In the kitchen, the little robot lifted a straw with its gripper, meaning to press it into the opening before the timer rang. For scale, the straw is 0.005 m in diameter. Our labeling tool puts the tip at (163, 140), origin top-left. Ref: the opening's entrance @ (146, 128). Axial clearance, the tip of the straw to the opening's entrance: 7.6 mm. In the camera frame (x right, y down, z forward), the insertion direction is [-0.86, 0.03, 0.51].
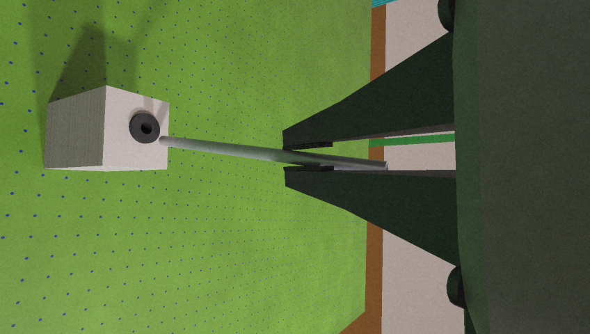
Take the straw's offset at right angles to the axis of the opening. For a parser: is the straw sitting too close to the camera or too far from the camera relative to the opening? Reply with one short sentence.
It is too far from the camera.

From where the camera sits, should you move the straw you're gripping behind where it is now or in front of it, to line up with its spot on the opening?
In front
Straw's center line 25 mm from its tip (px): (198, 145)
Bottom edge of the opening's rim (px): (147, 134)
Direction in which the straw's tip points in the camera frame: [-0.86, -0.13, 0.50]
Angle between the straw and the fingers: 27°
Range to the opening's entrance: 16.2 cm
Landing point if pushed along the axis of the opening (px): (153, 141)
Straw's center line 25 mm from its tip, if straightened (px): (198, 136)
